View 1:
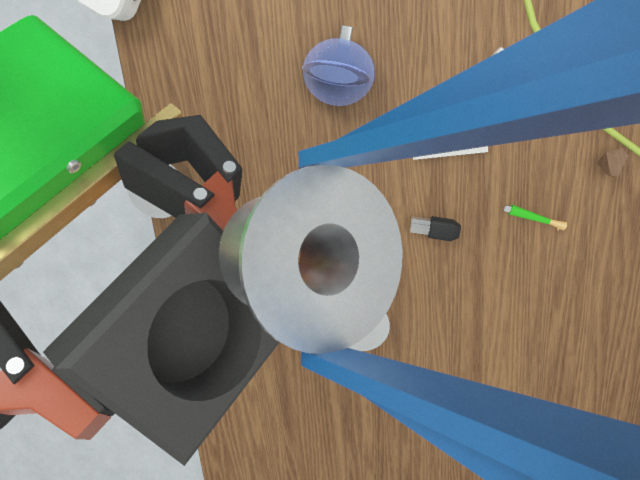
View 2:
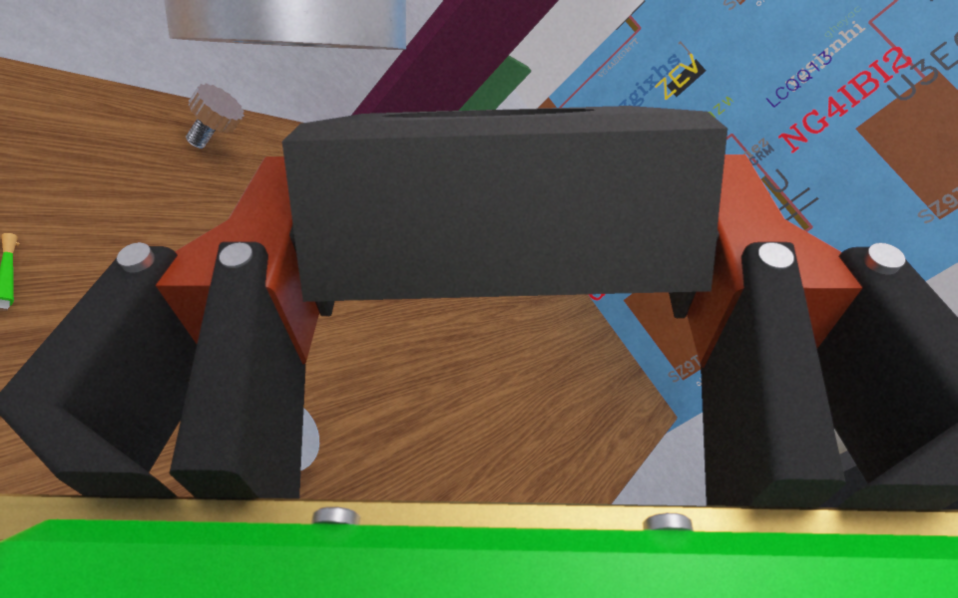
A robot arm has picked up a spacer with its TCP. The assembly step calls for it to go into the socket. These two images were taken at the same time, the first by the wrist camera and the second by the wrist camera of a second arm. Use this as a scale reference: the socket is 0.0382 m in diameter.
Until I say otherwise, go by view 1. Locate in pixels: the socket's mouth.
[207, 339]
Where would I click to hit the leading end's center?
[274, 253]
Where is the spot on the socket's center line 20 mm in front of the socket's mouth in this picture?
[236, 351]
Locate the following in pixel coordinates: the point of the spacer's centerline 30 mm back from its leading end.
[324, 258]
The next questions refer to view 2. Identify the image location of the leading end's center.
[293, 44]
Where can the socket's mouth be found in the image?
[487, 112]
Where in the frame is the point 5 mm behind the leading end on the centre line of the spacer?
[291, 10]
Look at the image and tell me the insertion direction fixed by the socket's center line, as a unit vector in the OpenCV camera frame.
[0.03, 0.95, 0.32]
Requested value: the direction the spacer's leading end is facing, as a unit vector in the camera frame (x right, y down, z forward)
[-0.04, 0.93, 0.37]
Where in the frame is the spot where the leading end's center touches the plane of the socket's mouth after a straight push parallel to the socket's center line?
[302, 119]
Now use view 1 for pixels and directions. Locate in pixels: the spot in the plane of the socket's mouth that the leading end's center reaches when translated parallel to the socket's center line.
[256, 251]
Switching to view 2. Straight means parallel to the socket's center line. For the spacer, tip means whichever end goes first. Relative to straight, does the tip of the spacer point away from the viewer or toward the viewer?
away
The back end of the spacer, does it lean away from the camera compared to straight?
No
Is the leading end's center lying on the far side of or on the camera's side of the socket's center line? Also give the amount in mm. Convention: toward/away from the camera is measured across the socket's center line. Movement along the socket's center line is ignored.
Camera's side, 3.1 mm
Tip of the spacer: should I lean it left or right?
Right.
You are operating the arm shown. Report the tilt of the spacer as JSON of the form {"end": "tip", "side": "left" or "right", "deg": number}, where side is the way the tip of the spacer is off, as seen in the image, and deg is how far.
{"end": "tip", "side": "left", "deg": 4}
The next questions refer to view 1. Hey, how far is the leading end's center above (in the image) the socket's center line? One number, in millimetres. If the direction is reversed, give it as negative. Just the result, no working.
31.0
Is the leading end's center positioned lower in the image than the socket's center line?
No
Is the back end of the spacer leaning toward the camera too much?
Yes
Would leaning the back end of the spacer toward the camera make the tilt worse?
Yes
